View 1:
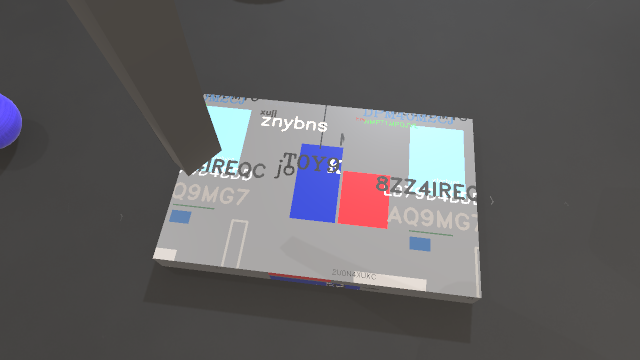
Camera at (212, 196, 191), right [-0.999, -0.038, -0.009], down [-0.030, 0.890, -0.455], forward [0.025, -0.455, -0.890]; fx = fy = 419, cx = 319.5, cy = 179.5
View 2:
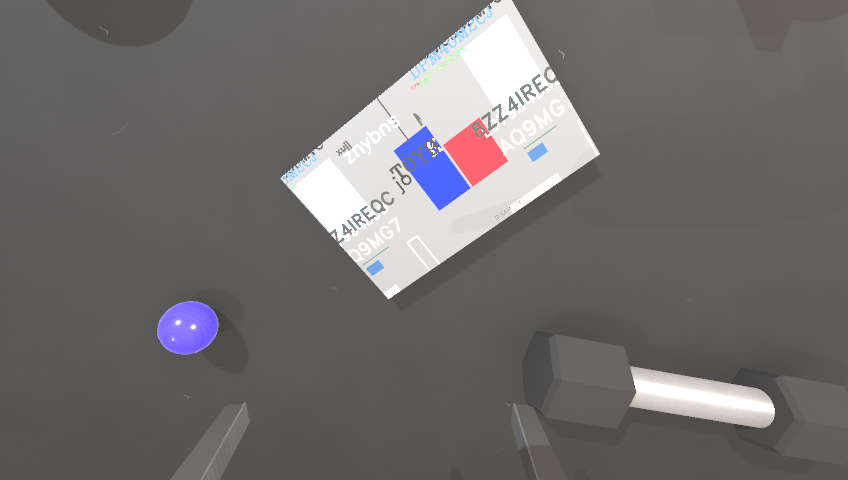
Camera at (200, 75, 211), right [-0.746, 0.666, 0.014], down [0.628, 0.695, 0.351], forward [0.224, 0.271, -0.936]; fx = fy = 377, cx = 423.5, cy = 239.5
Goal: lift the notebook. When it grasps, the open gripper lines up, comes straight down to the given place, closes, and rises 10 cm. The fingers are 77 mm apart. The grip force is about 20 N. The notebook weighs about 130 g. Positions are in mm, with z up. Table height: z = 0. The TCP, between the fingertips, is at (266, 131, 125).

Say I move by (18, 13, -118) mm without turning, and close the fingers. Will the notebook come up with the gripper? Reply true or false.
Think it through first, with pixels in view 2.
Open fingertips: (327, 288) and (455, 289)
Their height above the table: 7 mm
Way in: clear.
The fingers overlap it by 5 mm from their tips.
They meet a corner or a slope.
That's too steep for friction to hold.
Answer: false

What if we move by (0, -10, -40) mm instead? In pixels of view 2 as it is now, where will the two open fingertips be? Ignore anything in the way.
(269, 316) and (471, 317)

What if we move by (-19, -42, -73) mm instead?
(271, 200) and (450, 203)

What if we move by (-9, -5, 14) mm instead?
(229, 427) and (539, 427)

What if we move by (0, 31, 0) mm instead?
(326, 469) and (571, 469)

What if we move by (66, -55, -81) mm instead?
(142, 290) and (300, 291)

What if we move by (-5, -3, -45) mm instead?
(298, 313) and (492, 315)
